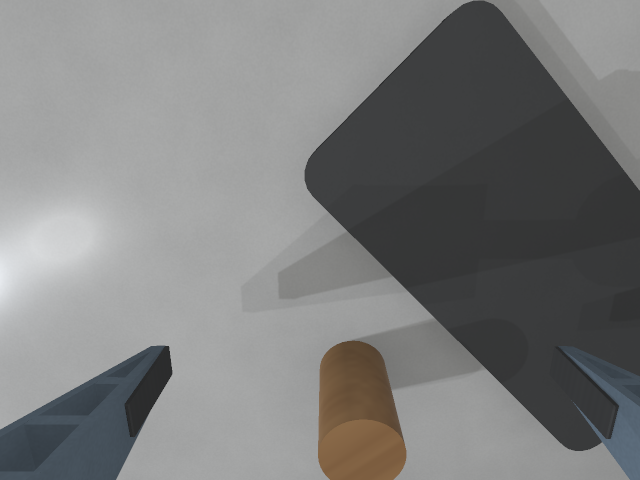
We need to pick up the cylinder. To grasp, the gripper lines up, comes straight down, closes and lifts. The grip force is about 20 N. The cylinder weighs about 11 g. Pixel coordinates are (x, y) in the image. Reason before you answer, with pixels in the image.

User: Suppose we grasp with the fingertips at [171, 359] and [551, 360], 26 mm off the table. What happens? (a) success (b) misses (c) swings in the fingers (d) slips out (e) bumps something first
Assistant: Way in: clear.
Between the pads: nothing. They close 5 mm to the side of it.
Answer: b
